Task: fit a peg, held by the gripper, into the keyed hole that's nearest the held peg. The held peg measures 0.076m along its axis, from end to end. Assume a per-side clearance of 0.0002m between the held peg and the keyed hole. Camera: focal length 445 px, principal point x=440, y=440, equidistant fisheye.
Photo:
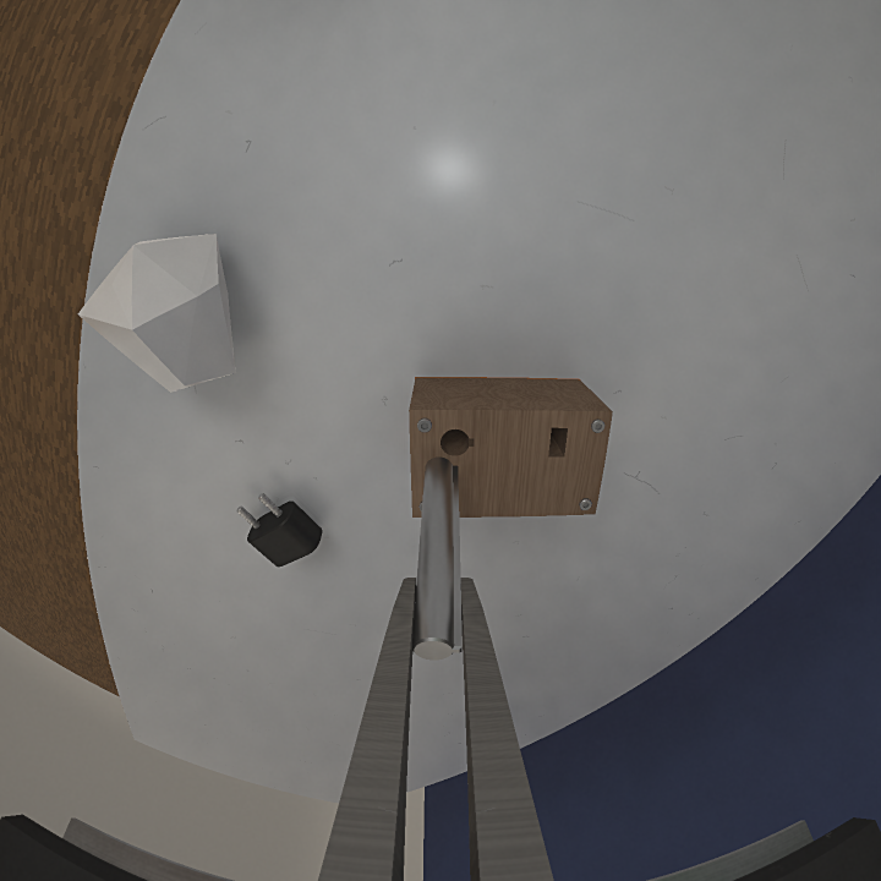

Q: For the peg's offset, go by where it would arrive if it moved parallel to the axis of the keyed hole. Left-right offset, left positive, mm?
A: 6.0 mm

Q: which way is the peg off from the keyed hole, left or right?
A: left

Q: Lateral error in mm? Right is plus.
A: -6.0 mm

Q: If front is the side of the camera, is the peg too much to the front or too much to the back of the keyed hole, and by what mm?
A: Too much to the back, 8.8 mm.

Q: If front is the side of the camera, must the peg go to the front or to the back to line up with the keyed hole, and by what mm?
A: To the front, 8.8 mm.

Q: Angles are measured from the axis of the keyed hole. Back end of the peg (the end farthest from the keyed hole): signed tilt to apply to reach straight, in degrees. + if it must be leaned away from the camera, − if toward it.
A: -8°

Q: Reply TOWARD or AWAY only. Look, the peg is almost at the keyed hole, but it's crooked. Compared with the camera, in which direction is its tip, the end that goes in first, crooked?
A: TOWARD
